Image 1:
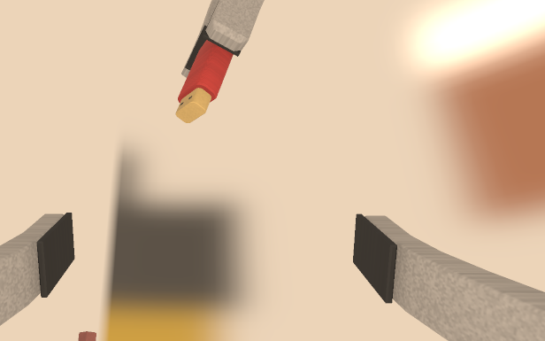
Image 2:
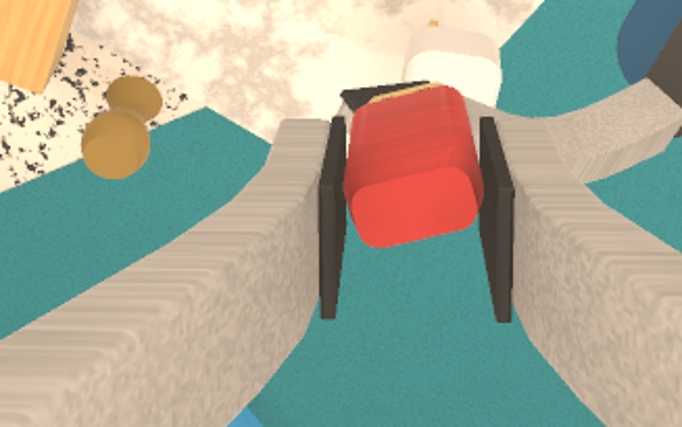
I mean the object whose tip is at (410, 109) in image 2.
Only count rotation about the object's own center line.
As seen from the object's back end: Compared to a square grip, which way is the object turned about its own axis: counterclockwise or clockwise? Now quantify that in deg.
counterclockwise, 15°
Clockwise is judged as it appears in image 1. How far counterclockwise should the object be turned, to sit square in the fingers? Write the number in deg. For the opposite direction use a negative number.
15
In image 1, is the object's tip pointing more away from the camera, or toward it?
toward
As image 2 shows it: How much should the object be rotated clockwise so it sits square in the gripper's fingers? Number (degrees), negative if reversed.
15
